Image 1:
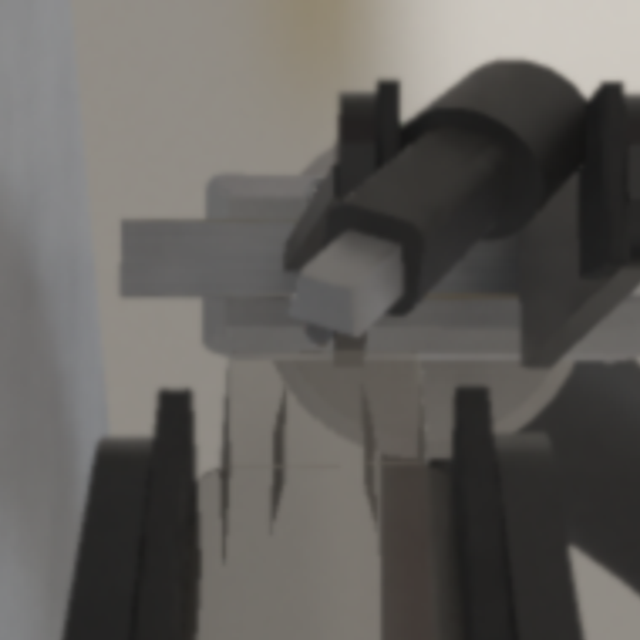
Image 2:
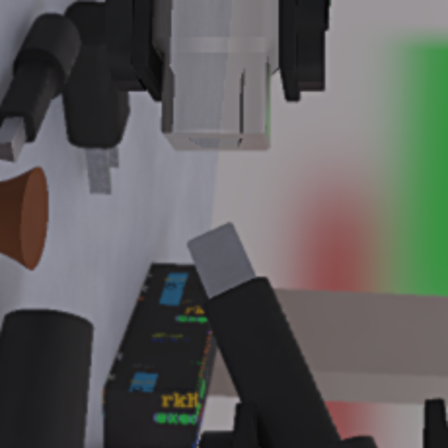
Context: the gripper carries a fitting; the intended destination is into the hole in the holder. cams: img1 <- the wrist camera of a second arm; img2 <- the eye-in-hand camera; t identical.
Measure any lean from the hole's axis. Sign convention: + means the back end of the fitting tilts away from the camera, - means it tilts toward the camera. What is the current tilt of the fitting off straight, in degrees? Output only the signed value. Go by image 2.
-22
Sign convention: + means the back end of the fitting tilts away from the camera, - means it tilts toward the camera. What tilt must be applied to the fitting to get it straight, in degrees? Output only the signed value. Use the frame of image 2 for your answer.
+22
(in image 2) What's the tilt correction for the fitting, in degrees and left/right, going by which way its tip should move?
22° right
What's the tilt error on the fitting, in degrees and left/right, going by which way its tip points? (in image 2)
22° left
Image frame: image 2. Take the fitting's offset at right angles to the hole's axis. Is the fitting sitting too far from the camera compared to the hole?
No
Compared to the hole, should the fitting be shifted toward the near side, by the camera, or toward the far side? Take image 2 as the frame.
Toward the far side, 2 mm.
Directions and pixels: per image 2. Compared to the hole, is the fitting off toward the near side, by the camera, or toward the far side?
Toward the near side, 2 mm.
